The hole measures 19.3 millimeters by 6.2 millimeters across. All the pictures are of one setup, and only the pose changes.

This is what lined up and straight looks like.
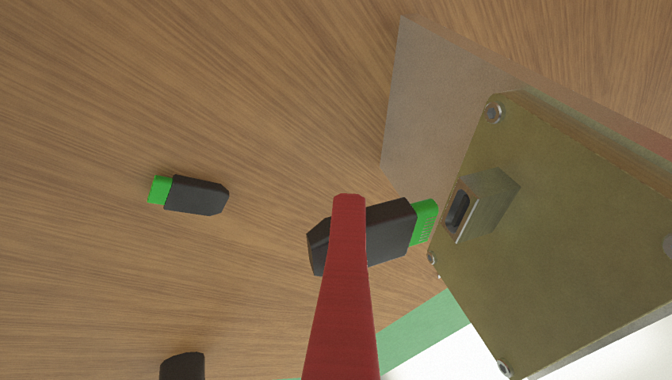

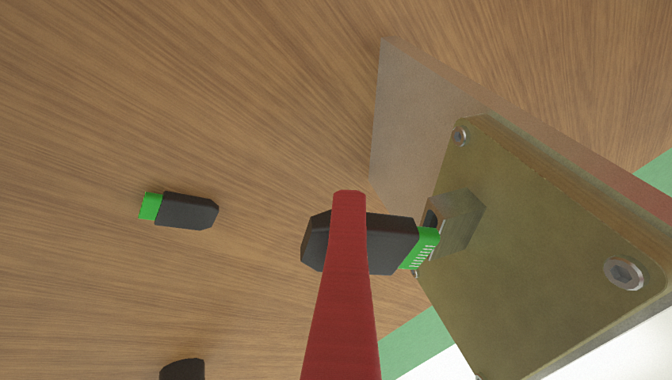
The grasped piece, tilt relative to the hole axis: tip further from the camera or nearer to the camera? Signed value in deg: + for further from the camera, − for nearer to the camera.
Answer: 9

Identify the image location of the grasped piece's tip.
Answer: [424, 249]

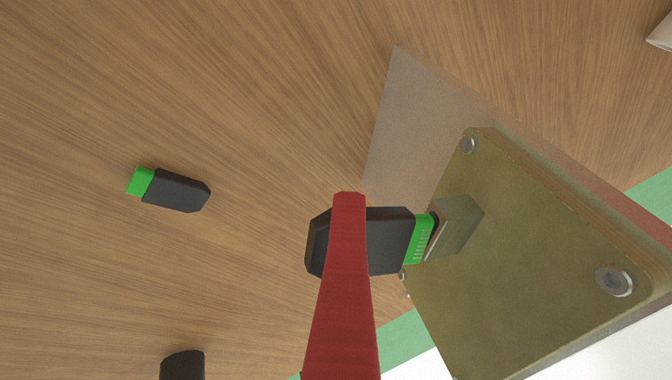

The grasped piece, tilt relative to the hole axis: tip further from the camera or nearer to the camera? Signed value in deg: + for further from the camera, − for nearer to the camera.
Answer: 6

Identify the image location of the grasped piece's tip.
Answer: [422, 238]
